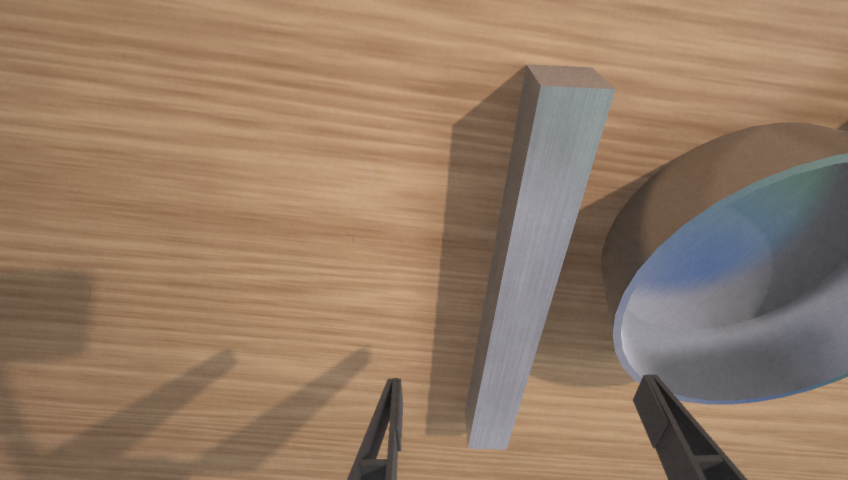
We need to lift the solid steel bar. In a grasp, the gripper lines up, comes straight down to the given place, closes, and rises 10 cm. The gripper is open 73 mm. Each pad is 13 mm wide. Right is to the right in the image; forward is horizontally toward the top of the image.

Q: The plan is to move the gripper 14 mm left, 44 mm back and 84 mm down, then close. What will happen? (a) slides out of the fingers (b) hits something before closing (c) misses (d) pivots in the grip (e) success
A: b

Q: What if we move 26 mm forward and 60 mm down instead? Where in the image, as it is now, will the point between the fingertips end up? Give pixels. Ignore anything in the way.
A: [500, 213]

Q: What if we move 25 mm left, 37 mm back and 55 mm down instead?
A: [433, 333]

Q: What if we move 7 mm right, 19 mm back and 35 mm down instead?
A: [516, 341]

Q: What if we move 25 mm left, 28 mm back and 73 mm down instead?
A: [434, 292]

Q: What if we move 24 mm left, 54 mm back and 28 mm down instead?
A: [436, 408]
